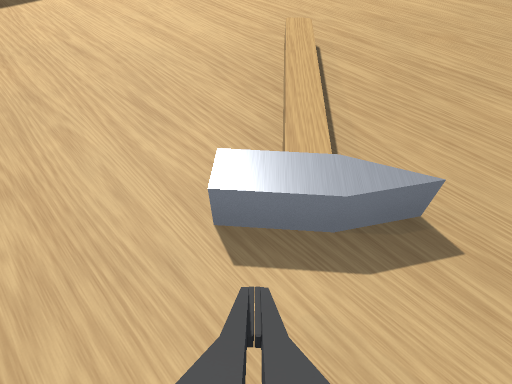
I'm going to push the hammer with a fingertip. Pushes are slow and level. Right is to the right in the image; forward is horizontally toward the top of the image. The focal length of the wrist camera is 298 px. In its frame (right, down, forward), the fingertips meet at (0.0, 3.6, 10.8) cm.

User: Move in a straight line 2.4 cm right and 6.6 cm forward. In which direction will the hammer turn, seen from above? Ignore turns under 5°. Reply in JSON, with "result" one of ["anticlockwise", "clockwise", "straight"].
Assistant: {"result": "straight"}
